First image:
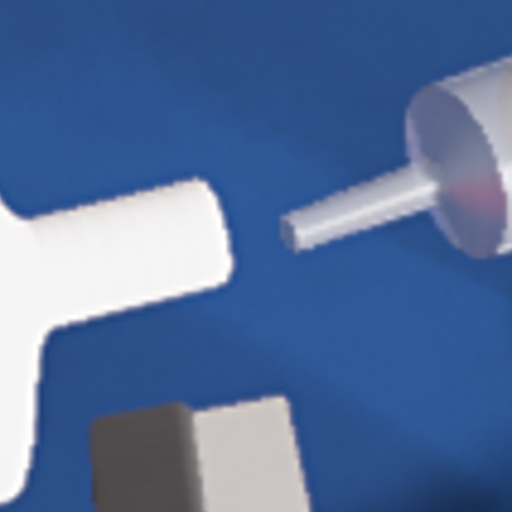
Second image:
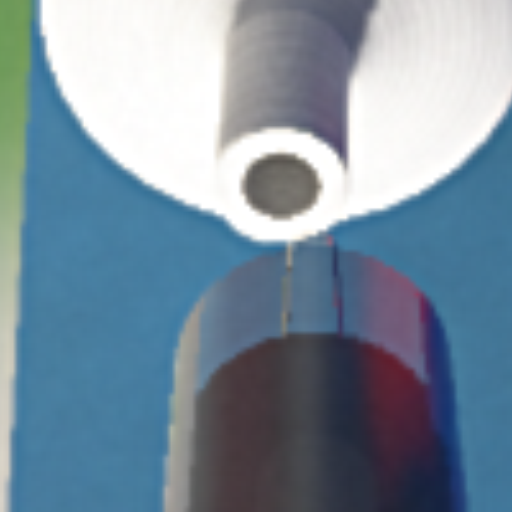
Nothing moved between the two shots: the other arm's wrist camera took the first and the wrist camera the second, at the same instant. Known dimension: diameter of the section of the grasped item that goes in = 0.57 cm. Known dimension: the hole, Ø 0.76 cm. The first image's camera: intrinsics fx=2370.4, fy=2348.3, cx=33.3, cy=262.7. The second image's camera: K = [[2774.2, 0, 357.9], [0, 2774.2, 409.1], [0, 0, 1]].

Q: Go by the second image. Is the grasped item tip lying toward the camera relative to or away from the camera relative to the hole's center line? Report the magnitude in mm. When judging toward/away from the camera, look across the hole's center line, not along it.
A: away, 0.7 mm

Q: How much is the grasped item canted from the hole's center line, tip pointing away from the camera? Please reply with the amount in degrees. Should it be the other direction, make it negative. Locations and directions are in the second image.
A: 9

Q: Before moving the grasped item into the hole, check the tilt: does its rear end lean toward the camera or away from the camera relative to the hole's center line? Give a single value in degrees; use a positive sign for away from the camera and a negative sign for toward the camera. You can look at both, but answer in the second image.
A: -9

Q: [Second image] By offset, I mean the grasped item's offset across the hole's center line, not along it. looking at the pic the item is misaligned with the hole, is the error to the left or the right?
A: to the right

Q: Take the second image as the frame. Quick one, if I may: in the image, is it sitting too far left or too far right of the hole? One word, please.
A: right
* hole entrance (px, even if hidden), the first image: [211, 230]
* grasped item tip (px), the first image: [288, 233]
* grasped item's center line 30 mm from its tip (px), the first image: [495, 158]
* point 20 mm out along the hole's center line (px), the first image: [365, 192]
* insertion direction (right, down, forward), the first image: [-0.96, 0.24, -0.16]
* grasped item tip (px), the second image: [312, 251]
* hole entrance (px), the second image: [281, 186]
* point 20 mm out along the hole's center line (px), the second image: [275, 309]
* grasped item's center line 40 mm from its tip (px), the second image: [315, 465]
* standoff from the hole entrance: 9.6 mm
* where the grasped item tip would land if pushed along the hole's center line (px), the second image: [313, 193]
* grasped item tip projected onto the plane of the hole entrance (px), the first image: [214, 252]
